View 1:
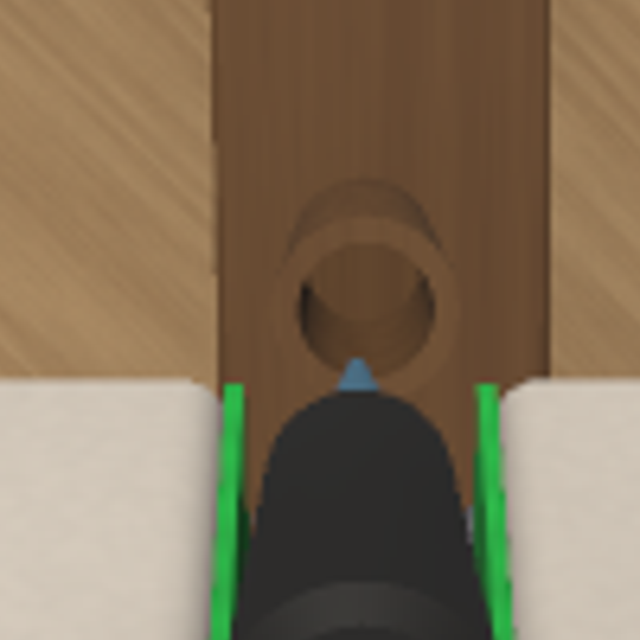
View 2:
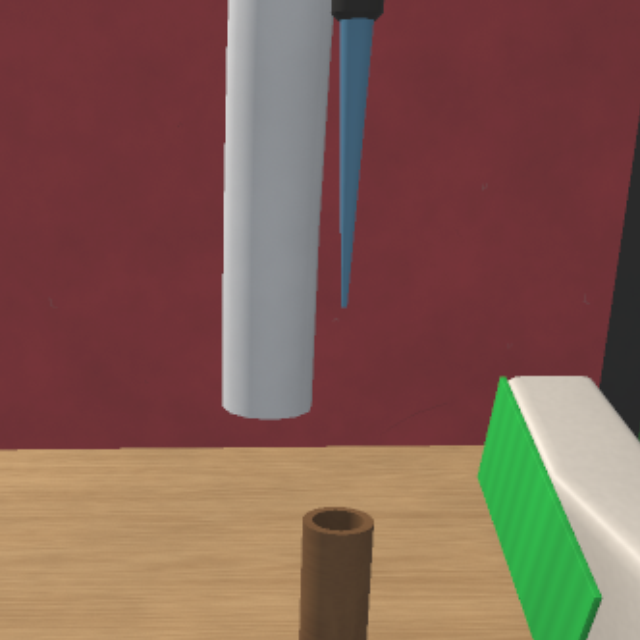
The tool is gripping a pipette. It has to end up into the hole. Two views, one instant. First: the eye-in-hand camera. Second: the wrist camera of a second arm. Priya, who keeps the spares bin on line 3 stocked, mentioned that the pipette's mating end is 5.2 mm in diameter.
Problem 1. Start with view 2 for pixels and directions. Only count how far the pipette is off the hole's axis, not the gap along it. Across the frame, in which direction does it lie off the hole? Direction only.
left
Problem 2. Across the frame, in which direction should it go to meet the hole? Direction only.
right
